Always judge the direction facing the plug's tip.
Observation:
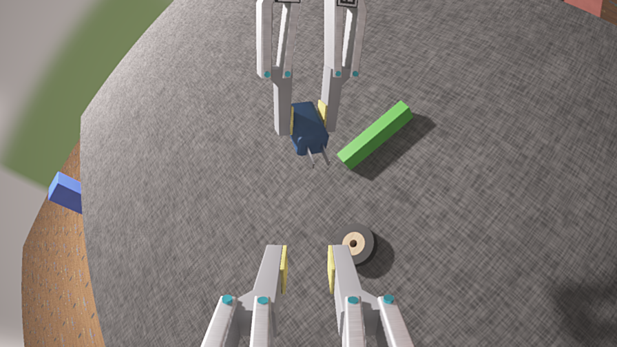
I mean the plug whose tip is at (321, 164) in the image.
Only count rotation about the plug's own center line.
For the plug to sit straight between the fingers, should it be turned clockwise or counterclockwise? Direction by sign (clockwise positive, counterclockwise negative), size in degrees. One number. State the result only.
+4
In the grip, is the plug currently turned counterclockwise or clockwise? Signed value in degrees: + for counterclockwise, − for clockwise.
+4
